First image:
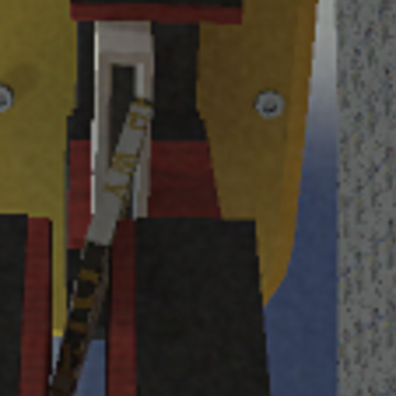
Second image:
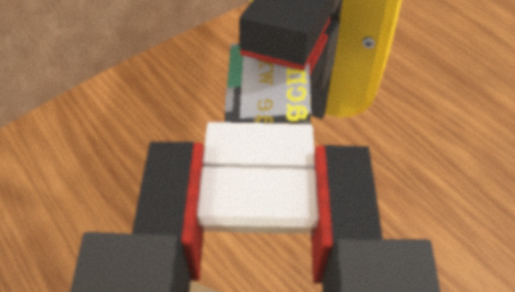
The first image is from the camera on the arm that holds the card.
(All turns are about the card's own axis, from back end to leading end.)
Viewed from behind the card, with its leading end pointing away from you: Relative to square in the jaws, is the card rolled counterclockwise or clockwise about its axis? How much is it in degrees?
11 degrees clockwise
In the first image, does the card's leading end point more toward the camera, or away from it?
away
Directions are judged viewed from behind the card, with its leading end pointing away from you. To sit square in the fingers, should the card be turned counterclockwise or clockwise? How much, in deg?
11 degrees counterclockwise
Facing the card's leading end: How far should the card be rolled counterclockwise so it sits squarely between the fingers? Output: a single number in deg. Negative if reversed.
-11
